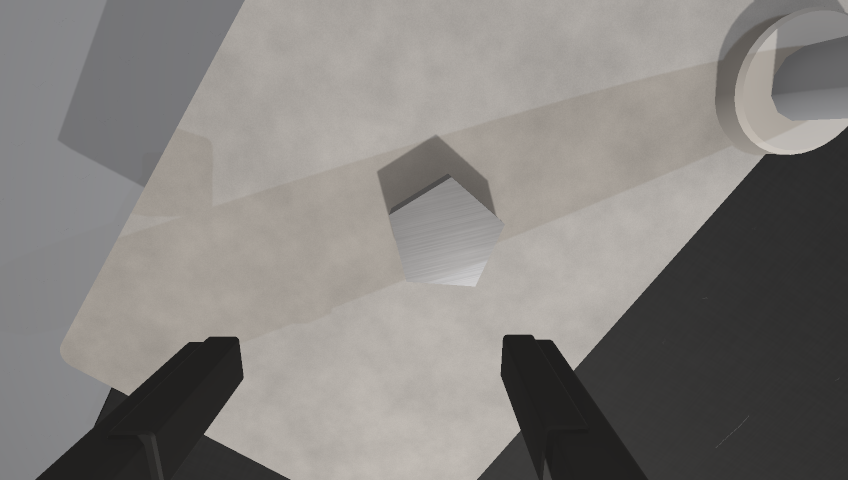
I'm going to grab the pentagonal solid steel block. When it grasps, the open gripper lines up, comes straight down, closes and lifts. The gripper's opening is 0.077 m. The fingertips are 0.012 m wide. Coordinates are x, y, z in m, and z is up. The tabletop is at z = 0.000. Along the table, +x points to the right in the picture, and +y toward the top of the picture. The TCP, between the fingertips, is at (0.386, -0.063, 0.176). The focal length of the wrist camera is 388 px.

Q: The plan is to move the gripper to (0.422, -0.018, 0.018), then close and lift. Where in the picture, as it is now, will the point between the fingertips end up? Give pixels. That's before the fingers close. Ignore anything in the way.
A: (448, 167)

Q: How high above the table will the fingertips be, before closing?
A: 0.018 m

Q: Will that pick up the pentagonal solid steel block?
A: No.
